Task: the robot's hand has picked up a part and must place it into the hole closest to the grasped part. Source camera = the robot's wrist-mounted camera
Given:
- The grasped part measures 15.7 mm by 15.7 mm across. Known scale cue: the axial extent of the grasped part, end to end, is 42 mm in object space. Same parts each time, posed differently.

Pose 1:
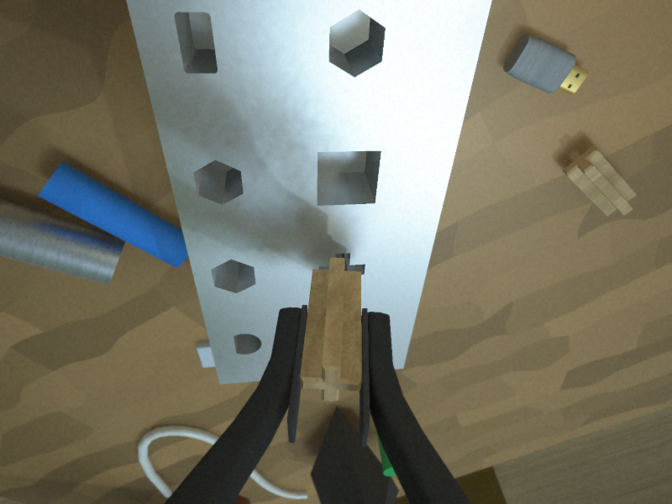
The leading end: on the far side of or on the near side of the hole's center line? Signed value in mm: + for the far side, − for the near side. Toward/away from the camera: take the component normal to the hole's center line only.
-4

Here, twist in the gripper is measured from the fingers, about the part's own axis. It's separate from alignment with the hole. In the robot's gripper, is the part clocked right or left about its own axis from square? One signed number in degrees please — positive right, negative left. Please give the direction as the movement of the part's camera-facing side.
0

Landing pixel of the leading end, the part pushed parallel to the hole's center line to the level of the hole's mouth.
[334, 262]

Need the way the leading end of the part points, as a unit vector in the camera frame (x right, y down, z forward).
[0.04, -0.65, 0.76]

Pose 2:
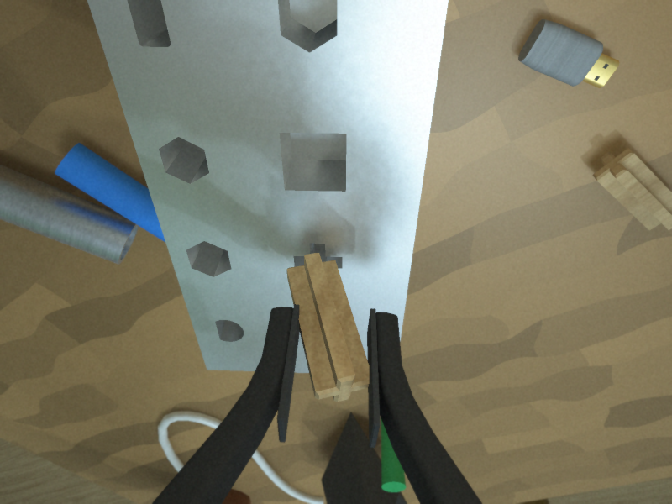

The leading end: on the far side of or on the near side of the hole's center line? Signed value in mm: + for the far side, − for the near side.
-2

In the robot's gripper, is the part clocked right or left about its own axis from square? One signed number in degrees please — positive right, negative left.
2

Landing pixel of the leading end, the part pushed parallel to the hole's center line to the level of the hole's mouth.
[311, 257]

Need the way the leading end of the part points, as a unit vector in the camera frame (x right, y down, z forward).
[-0.25, -0.77, 0.58]

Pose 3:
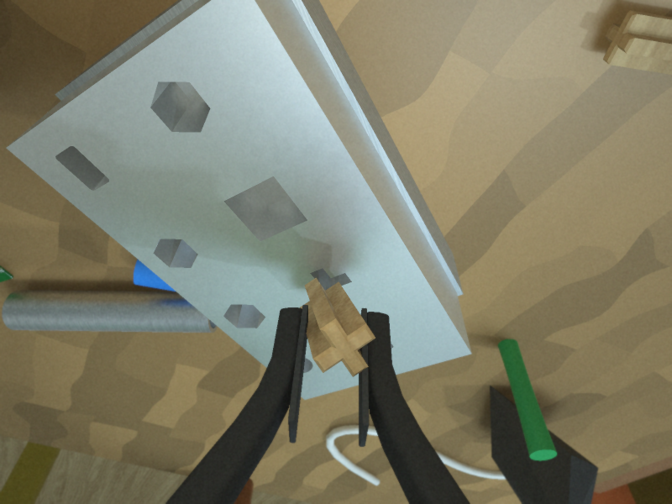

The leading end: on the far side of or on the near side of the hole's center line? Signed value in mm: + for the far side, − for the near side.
1

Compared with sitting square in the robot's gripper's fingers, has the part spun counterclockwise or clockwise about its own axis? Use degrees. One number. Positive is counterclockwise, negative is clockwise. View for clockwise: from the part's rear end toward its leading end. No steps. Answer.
35

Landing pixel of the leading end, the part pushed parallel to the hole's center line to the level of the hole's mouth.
[323, 286]

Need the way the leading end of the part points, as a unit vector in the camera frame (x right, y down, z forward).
[-0.16, -0.19, 0.97]
